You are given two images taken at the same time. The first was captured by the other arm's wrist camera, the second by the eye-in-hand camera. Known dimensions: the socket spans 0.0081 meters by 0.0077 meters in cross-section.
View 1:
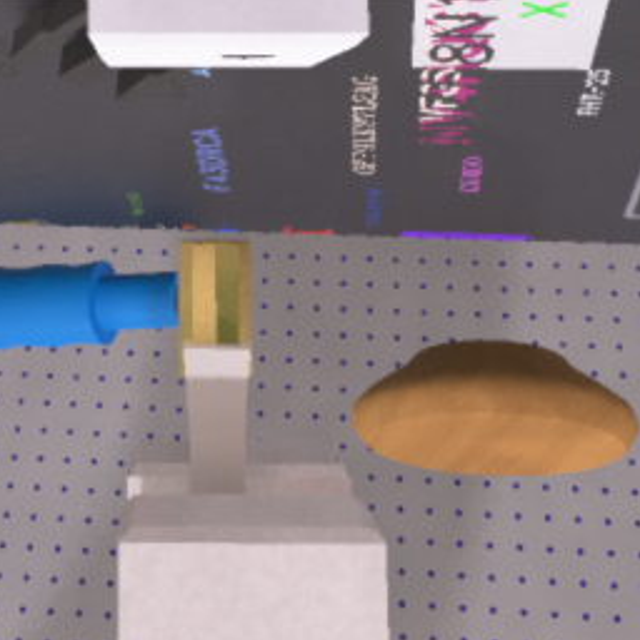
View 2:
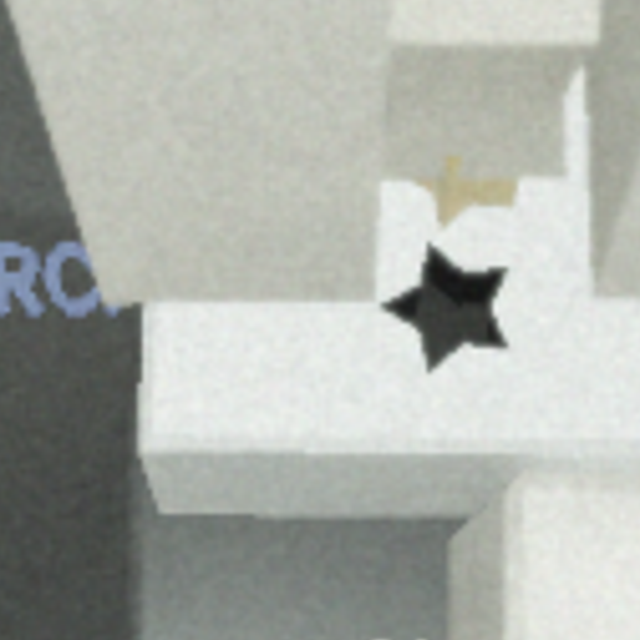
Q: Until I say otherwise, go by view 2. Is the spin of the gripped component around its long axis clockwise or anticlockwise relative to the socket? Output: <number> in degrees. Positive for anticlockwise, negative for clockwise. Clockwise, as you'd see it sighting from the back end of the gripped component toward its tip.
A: 2
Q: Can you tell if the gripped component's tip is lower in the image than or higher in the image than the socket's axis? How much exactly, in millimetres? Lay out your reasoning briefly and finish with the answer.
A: Tip at (459, 174), socket at (450, 307)
Gap along the axis ≈ 16.4 mm
Pushed straight in, it lands at (448, 256)
Its miss has a component of 51.5 px toward the top of the picture
Scale that way ≈ 16.82 px/mm
Offset = 51.5 / 16.82 = 3.1 mm
Final answer: Higher, 3.1 mm
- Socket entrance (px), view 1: (246, 56)
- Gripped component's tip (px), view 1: (214, 241)
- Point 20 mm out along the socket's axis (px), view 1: (249, 283)
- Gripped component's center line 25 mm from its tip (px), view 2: (482, 10)
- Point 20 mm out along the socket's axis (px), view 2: (465, 211)
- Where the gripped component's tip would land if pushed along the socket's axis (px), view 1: (213, 56)
